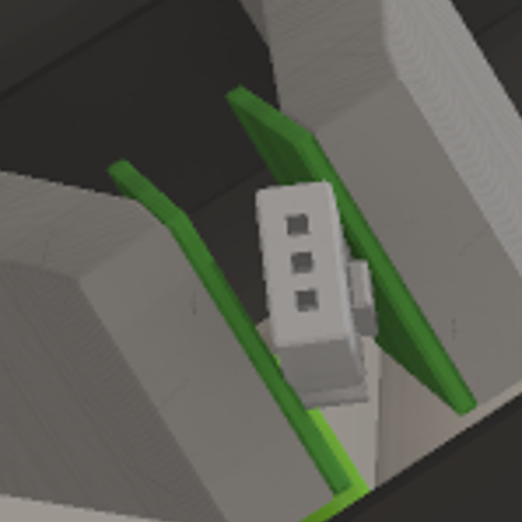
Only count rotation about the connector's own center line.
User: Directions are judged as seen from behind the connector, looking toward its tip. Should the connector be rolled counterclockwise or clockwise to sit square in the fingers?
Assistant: clockwise
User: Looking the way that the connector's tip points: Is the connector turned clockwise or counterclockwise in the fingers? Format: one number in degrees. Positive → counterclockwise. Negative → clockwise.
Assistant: 25
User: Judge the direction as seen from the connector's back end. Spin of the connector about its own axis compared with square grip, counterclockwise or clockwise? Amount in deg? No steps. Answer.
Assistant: 25° counterclockwise
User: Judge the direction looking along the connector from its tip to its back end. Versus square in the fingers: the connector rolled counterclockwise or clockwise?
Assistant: clockwise
